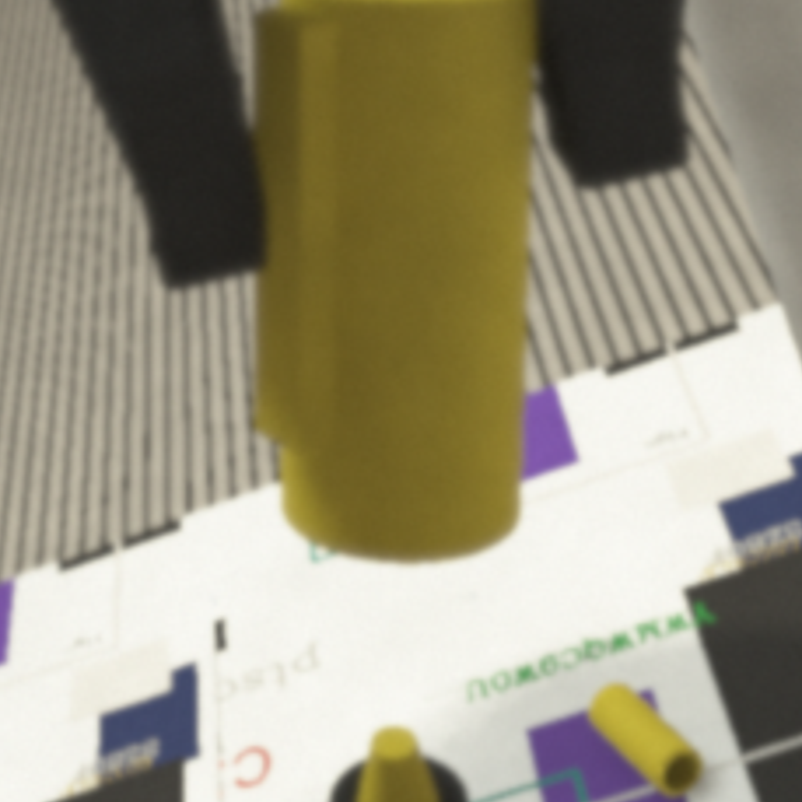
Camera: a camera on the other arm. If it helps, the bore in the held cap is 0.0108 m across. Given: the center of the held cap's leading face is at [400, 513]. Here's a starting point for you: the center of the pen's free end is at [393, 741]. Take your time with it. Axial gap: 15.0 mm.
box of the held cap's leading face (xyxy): [281, 465, 520, 566]
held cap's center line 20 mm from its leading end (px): [404, 201]
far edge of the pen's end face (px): [392, 724]
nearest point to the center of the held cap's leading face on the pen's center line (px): [379, 548]
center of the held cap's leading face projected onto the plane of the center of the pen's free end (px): [413, 704]
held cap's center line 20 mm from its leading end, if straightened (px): [381, 227]
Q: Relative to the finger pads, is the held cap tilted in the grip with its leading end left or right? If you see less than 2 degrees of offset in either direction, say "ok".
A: left
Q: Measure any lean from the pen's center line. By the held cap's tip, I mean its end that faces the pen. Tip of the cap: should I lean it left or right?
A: Right.
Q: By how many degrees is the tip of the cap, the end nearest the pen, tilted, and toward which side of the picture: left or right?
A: 4° to the left
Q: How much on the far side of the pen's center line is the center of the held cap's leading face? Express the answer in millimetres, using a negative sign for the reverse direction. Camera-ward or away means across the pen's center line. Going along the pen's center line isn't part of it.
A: 3
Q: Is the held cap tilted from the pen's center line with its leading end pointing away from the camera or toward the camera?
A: toward
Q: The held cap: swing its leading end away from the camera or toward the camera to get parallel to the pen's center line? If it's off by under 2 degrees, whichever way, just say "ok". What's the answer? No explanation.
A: away
